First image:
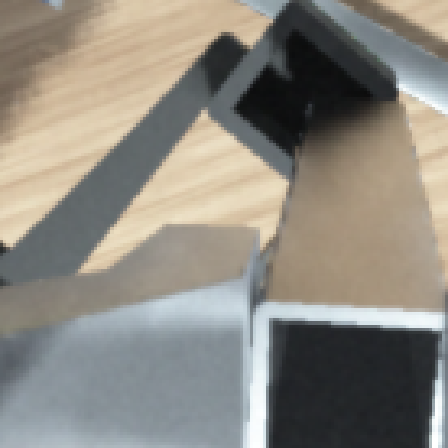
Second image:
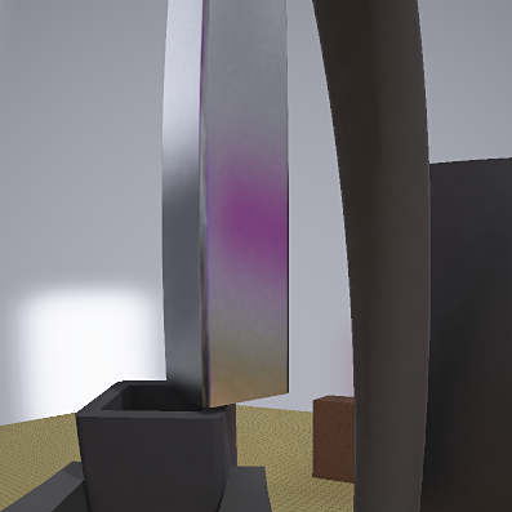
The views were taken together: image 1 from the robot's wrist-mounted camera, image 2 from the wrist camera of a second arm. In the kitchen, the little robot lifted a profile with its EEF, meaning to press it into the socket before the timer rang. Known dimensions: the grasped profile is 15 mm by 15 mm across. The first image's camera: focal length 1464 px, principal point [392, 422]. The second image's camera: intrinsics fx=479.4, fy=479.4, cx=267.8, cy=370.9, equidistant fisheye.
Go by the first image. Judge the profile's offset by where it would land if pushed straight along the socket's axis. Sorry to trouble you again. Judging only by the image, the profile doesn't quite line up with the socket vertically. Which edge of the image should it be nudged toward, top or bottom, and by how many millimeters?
Top, 7 mm

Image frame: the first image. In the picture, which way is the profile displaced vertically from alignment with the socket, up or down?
Down

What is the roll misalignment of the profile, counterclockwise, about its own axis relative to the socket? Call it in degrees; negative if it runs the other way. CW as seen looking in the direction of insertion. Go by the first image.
35.6

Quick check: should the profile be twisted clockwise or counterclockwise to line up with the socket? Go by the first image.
clockwise

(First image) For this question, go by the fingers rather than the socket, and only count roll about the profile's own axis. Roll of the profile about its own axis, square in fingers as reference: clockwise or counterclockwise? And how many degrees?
Clockwise, 1.5 degrees

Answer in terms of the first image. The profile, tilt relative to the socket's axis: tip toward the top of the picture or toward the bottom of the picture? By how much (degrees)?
Down, 0.1 degrees

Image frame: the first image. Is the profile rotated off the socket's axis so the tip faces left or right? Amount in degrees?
Left, 0.3 degrees
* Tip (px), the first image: [355, 146]
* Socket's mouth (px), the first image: [302, 102]
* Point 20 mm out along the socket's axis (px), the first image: [297, 119]
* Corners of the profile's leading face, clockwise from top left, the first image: [310, 94], [406, 101], [399, 196], [305, 190]
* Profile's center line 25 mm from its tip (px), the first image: [354, 172]
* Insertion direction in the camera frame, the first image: [-0.02, -0.33, 0.94]
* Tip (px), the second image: [225, 390]
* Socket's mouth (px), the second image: [161, 396]
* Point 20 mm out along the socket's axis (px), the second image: [156, 272]
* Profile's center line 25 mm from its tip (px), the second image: [223, 231]
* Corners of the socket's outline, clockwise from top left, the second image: [99, 410], [129, 384], [216, 384], [202, 411]
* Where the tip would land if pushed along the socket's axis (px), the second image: [226, 396]
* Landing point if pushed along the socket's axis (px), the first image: [355, 145]

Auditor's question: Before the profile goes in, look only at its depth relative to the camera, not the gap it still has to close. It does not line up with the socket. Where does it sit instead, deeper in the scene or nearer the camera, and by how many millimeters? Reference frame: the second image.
Nearer the camera, 2 mm
